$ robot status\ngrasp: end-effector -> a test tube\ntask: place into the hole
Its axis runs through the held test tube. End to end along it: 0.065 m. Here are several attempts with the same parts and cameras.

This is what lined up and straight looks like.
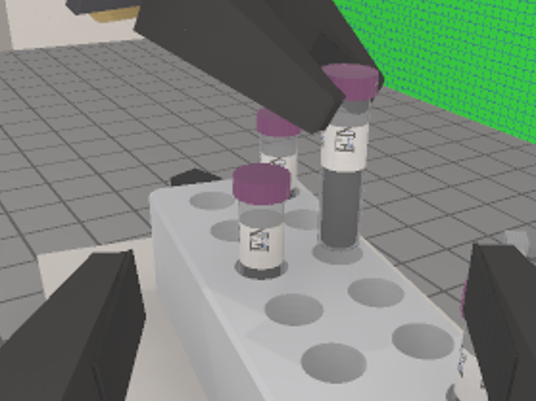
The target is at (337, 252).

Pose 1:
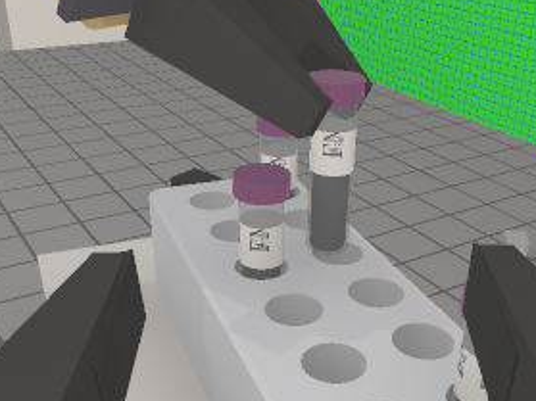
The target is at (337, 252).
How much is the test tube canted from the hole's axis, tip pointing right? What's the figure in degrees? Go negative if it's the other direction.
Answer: 0
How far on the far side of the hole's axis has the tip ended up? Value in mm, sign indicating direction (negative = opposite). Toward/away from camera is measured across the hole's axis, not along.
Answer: 2.5
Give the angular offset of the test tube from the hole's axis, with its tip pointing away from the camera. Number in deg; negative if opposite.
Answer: 0
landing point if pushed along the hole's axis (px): (326, 248)

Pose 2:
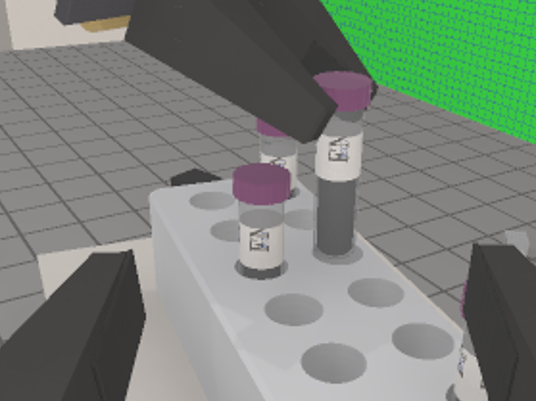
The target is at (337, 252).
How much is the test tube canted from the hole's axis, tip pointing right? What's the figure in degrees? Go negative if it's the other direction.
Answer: 1
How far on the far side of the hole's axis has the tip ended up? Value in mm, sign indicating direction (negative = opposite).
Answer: -1.6
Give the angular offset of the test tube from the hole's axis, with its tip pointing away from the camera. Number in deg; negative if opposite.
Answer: 2
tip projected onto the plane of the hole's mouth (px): (333, 254)

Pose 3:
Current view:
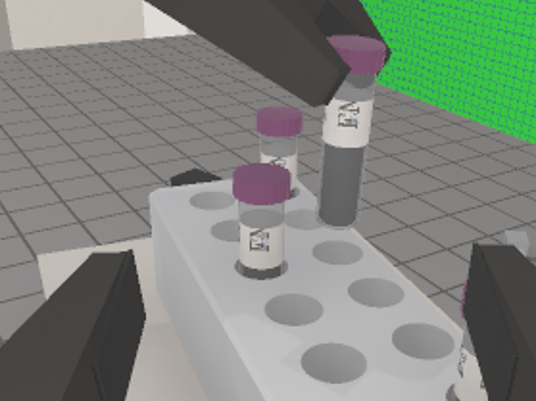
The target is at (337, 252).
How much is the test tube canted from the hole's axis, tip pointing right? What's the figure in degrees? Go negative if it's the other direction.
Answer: -2
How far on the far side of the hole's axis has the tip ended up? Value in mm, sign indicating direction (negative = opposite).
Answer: -1.6
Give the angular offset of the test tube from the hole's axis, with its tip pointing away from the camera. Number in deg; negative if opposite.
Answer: 2
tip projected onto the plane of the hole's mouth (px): (334, 254)

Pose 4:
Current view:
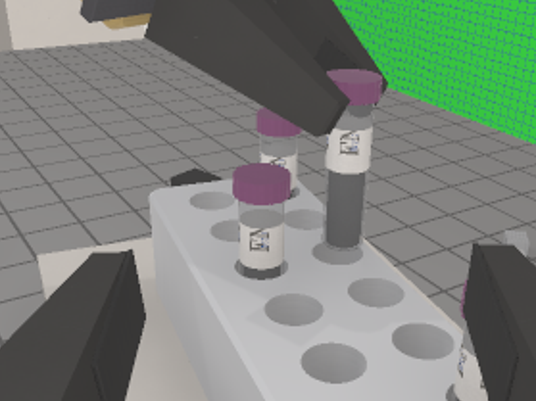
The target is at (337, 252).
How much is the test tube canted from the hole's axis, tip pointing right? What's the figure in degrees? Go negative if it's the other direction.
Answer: 0
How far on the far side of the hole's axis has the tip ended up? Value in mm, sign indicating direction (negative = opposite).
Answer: 7.1
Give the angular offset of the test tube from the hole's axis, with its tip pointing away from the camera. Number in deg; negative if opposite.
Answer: 0
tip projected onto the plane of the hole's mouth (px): (342, 244)

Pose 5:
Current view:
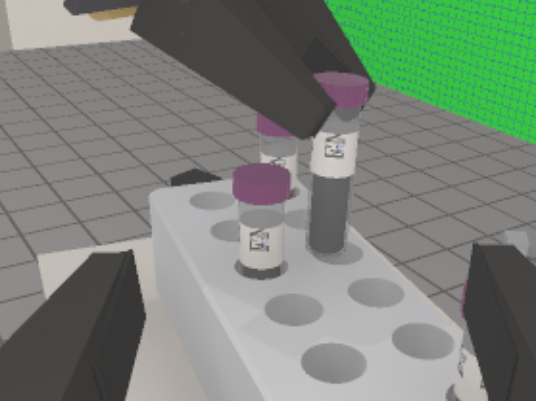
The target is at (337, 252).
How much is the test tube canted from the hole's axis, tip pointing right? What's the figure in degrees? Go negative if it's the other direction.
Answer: -2
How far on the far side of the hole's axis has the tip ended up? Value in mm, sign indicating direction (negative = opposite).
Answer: 1.8
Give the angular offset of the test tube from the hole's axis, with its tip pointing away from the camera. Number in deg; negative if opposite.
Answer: -2
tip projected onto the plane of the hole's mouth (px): (325, 249)

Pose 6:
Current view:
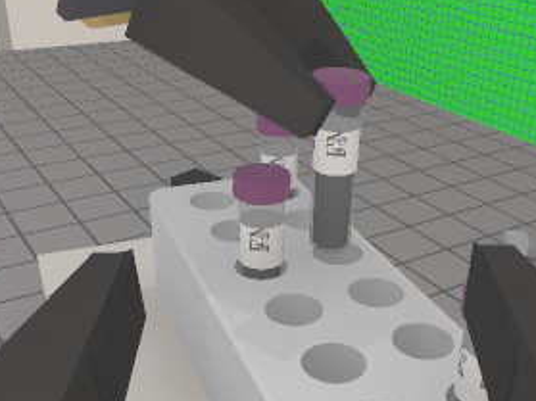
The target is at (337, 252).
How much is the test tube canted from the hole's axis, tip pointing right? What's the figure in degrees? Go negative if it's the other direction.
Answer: 0
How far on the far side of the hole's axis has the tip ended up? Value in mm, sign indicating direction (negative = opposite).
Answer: 1.9
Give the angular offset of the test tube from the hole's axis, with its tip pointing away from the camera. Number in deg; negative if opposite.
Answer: 2
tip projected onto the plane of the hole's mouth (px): (329, 249)

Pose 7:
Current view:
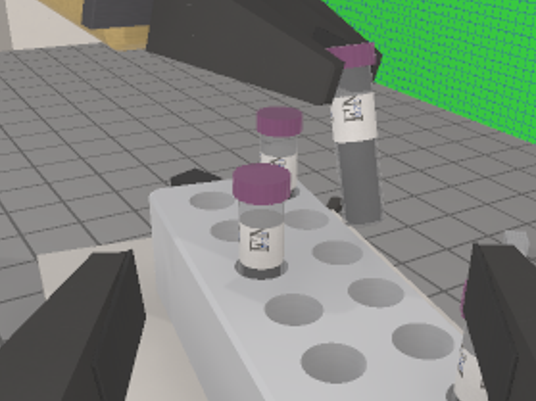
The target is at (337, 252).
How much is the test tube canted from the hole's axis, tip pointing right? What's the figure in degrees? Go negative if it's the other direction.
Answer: 10
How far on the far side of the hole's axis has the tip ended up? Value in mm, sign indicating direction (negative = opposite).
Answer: 6.6
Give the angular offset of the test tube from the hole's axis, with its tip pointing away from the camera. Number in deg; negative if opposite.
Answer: -11
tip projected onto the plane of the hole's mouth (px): (362, 246)
